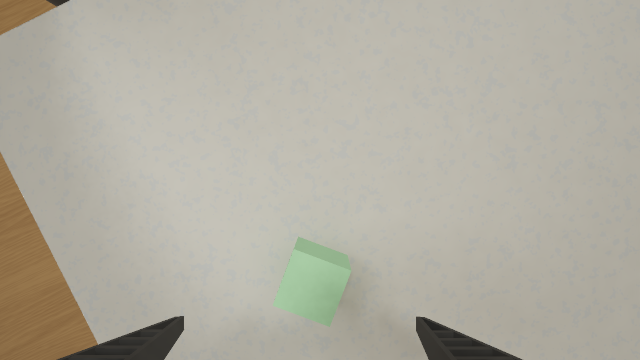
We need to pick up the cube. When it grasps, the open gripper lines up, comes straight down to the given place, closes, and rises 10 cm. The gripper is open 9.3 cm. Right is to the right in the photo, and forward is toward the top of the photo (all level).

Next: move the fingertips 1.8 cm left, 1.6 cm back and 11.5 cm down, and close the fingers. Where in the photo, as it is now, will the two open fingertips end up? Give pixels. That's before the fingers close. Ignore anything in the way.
(220, 274) and (350, 274)

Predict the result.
It's held firmly, and lifts cleanly.
